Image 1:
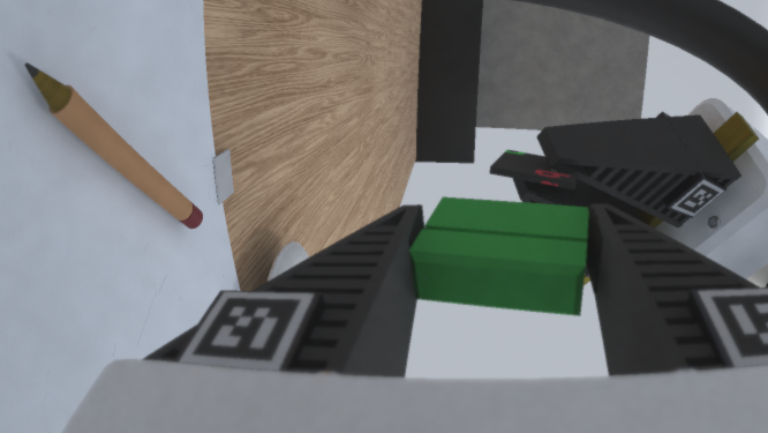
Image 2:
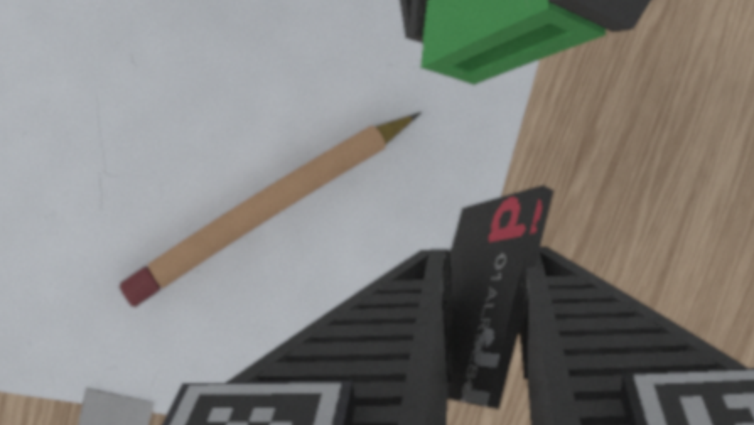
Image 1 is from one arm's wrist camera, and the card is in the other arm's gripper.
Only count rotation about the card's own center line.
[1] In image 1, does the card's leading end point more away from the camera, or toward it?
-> Toward

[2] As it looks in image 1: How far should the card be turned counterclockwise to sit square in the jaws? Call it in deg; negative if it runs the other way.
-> -31
